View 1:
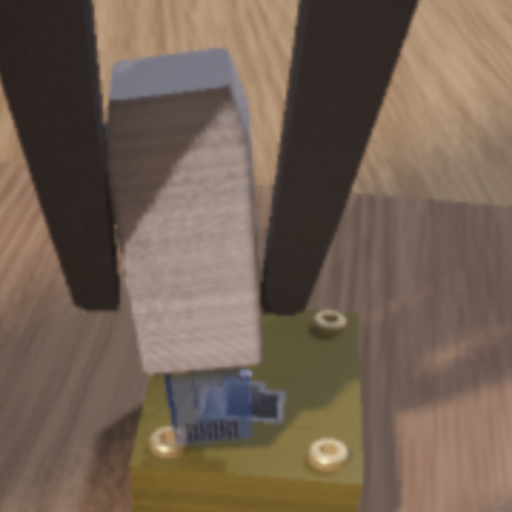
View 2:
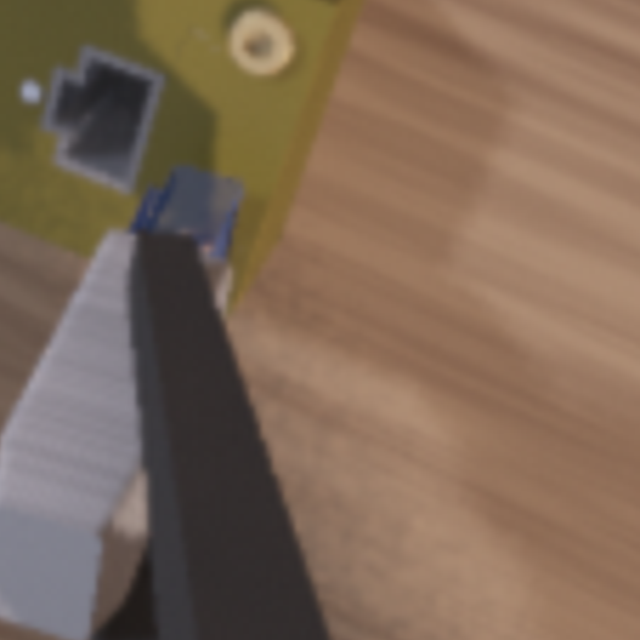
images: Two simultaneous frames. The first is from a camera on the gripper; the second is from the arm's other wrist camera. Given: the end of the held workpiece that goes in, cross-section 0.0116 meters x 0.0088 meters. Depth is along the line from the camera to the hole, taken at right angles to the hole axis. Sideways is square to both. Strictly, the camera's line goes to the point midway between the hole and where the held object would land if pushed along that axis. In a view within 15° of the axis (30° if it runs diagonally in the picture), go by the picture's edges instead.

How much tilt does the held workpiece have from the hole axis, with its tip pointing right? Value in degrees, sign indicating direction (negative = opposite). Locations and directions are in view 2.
-7.6
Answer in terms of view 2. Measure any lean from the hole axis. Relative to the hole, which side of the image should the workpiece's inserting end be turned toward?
Right
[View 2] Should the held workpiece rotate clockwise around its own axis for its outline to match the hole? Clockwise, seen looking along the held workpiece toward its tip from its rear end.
Yes
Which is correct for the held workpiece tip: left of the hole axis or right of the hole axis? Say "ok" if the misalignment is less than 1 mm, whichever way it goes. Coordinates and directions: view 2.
Right
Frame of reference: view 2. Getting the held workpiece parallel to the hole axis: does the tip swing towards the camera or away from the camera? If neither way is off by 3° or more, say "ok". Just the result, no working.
Away
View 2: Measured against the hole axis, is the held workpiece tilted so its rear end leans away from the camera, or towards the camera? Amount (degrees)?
4.9° away
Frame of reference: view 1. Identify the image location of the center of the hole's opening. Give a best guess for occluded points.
(242, 404)
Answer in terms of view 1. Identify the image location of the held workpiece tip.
(213, 427)
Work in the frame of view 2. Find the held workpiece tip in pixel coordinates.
(201, 219)
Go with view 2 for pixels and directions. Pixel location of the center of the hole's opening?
(107, 120)
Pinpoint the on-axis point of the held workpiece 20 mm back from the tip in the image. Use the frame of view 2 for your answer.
(144, 343)
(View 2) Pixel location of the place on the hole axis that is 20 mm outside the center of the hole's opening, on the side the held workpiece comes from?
(29, 203)
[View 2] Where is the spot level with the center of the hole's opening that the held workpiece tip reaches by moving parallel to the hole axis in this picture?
(215, 199)
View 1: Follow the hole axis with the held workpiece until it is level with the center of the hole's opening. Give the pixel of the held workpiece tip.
(212, 451)
